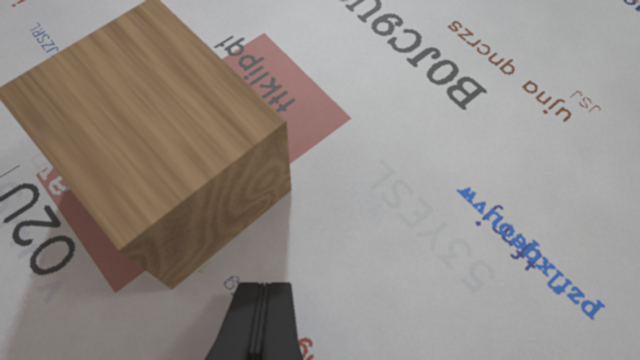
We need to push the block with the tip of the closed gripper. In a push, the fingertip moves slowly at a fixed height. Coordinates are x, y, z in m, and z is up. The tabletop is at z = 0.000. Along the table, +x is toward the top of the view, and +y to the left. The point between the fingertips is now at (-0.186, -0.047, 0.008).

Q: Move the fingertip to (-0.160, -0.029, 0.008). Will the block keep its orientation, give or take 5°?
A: Yes

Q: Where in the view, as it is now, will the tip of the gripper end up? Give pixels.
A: (202, 199)
